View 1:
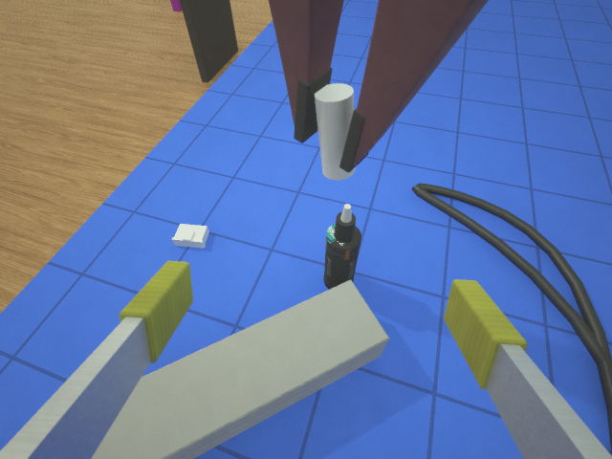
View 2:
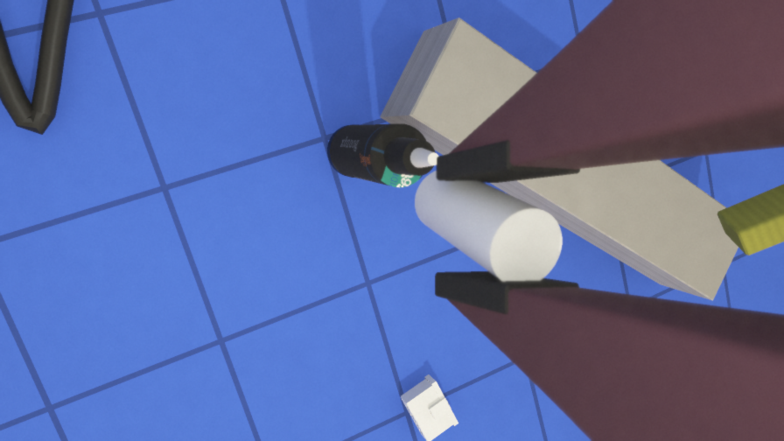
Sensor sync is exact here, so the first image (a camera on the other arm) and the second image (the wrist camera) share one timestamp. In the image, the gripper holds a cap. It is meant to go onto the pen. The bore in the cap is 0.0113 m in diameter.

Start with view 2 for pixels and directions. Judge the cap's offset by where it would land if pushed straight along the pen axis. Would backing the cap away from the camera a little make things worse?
No

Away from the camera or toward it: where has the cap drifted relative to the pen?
Toward it

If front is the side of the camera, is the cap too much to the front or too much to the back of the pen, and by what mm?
Too much to the front, 3 mm.

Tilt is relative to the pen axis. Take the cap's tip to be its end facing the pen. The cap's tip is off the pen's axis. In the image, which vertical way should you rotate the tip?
Down

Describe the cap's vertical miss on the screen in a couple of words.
Too far down

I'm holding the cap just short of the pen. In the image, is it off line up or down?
down

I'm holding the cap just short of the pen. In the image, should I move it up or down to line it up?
up
